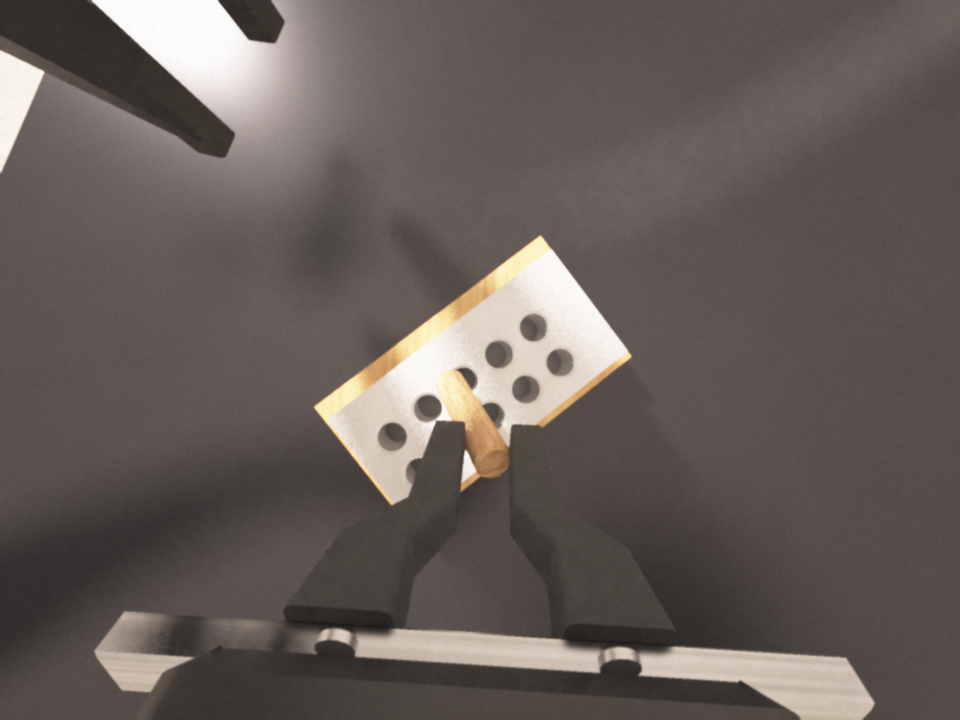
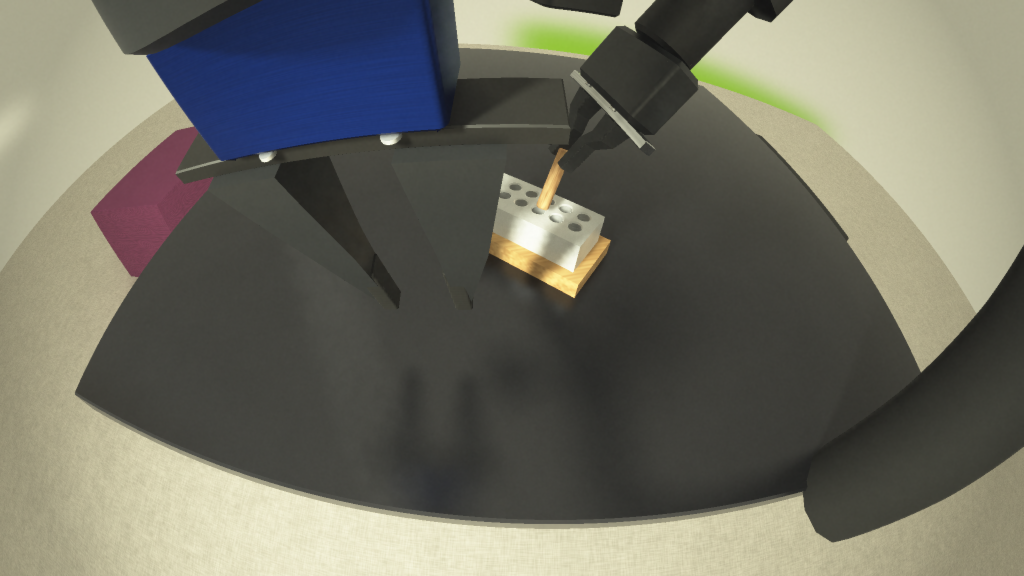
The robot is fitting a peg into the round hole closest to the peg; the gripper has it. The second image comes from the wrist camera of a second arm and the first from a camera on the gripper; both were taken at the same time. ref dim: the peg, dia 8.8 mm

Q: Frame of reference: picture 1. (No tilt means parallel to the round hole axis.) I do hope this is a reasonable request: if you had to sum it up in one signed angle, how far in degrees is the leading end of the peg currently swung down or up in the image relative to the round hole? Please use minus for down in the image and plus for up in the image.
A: +22°
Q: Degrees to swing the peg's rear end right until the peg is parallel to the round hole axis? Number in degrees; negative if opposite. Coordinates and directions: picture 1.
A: -14
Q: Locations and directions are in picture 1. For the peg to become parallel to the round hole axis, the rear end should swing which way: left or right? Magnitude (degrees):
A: 14 degrees left
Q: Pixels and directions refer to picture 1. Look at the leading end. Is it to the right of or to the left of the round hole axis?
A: left
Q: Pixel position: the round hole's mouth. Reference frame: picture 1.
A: [463, 381]
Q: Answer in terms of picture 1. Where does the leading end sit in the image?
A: [449, 381]
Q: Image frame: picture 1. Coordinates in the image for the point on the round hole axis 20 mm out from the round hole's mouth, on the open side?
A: [466, 385]
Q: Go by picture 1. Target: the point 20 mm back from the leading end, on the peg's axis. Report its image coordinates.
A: [466, 412]
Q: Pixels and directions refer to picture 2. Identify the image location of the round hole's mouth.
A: [538, 209]
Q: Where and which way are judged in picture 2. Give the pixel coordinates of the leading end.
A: [541, 208]
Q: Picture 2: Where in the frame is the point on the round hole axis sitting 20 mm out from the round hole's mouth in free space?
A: [542, 185]
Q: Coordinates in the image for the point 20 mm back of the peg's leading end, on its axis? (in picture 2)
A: [552, 181]
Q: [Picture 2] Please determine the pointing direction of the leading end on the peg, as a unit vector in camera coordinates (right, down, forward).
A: [-0.35, 0.83, 0.44]
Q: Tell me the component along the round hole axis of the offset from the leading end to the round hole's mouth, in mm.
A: 5
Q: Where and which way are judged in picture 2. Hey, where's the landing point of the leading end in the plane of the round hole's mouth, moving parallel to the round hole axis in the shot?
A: [540, 213]
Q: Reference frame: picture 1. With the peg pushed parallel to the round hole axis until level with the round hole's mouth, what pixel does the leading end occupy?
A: [449, 381]
